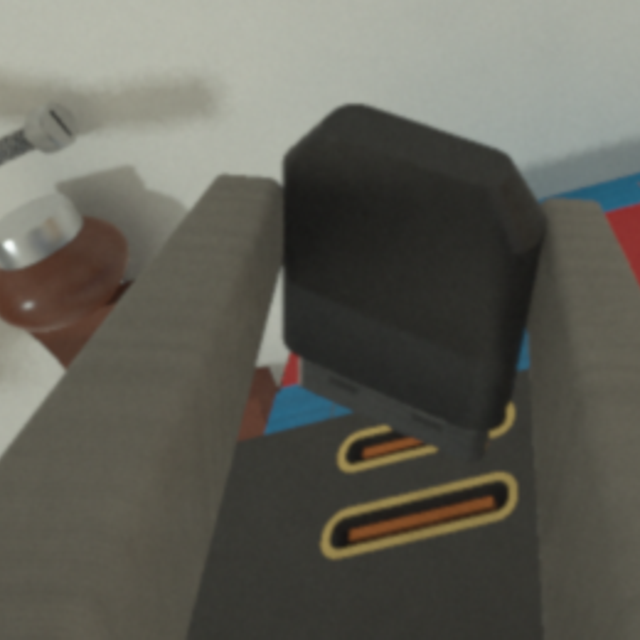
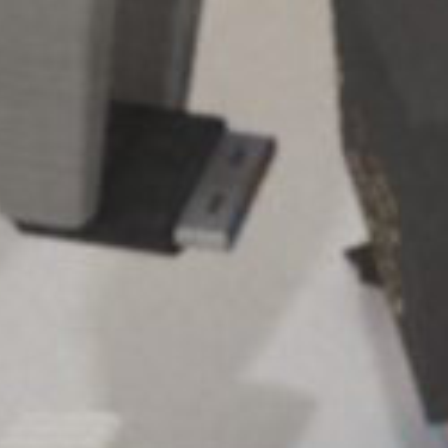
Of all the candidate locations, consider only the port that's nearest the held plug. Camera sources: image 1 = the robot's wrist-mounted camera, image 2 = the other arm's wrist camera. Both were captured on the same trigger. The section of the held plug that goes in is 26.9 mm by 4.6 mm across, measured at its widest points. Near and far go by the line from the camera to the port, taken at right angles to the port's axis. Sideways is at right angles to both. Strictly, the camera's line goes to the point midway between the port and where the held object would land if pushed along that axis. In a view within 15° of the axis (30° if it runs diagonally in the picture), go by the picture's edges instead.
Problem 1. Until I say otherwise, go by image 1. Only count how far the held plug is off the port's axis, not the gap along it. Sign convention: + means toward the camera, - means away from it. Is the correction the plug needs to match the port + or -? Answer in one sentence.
The correction is -.

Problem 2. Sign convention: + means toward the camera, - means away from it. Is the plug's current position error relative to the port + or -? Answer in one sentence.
The error is +.

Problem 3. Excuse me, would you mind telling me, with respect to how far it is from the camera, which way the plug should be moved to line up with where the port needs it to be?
Farther from the camera

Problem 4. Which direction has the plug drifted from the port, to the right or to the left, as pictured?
It has drifted to the right.

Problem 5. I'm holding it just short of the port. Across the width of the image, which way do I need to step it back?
To the left.

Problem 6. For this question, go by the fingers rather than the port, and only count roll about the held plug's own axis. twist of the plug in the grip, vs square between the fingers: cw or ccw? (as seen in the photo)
cw

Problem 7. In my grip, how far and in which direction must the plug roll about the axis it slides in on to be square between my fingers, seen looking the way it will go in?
24° counterclockwise

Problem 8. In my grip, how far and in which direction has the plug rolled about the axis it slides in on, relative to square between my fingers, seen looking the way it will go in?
24° clockwise

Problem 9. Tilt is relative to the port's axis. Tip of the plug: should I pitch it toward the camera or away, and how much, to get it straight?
Toward, 16°

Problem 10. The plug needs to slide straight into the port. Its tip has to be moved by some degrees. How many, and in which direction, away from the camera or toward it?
16 degrees, toward the camera.

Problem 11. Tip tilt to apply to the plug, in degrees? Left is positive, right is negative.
-19°

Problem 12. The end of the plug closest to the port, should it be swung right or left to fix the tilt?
It should be swung right.

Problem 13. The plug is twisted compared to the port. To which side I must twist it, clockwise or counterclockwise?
Counterclockwise
